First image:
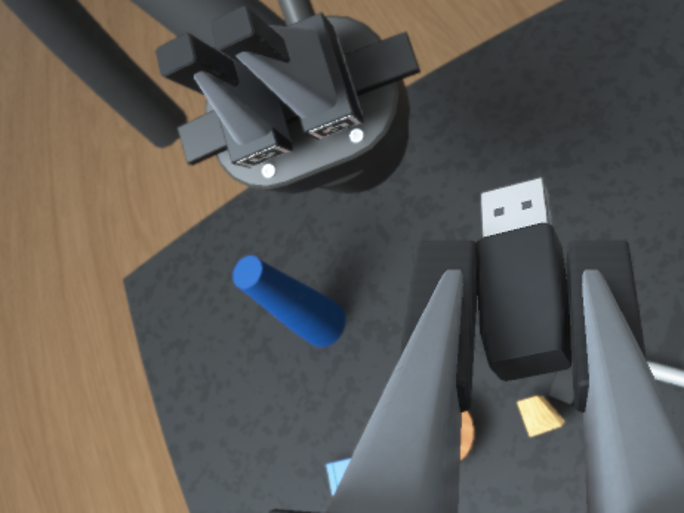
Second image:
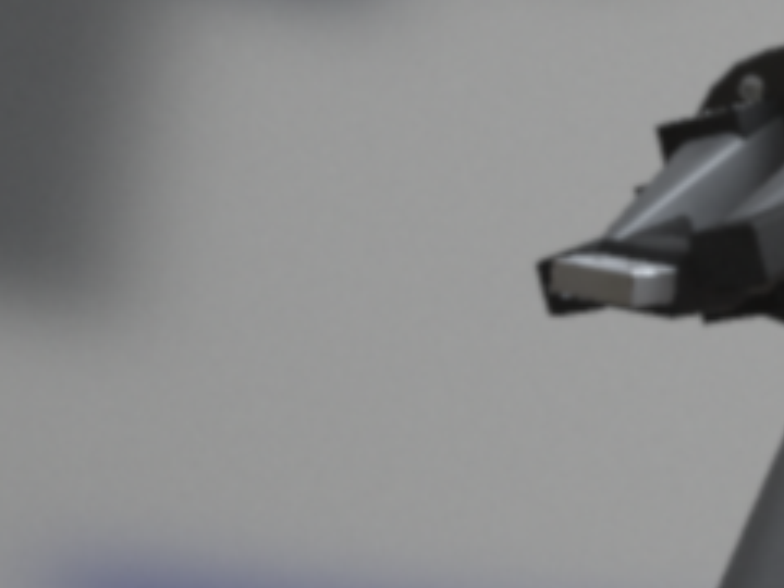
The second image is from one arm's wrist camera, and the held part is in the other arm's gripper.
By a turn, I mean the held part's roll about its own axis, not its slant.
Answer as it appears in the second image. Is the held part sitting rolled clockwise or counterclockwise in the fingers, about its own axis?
clockwise
